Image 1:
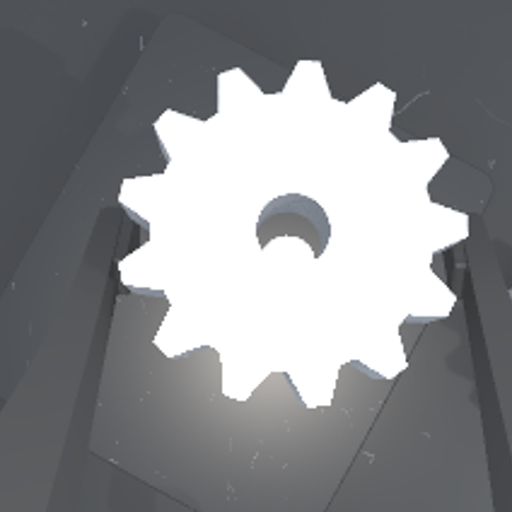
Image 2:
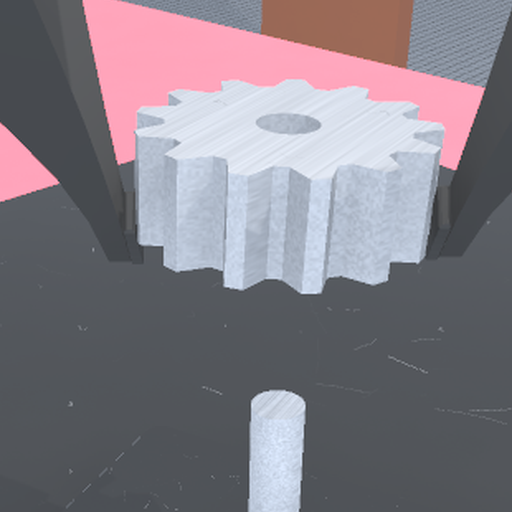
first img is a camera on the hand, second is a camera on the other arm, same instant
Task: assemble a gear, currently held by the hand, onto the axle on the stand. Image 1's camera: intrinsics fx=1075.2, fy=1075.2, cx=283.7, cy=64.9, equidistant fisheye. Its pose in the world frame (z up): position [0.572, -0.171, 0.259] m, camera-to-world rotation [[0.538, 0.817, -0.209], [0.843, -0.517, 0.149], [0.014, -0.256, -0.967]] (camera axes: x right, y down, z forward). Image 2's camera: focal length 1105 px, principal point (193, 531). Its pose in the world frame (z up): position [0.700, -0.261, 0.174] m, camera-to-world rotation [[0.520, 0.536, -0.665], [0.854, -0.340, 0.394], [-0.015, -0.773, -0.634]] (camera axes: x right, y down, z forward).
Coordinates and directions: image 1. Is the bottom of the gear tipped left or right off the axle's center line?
Left
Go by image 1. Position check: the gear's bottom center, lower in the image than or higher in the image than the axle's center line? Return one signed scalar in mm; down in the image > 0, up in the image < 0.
-0.2
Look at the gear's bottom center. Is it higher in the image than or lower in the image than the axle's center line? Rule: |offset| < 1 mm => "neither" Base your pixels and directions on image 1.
neither
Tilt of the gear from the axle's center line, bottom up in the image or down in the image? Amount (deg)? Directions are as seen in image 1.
1.6° down
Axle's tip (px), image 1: (287, 263)
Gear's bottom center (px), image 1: (287, 245)
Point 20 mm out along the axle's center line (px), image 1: (289, 254)
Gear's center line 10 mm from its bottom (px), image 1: (290, 236)
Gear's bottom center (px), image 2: (281, 229)
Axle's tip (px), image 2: (278, 404)
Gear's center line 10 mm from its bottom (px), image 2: (285, 168)
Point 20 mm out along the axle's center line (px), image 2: (282, 306)
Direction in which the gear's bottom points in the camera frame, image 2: [-0.02, 0.79, 0.61]
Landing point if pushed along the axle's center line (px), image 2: (274, 404)
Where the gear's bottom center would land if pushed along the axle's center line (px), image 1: (284, 262)
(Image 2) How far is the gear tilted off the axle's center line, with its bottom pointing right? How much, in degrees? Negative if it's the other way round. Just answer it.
-1.7
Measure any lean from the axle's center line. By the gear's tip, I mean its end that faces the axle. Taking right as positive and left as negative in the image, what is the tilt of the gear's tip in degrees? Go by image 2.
-1.7°
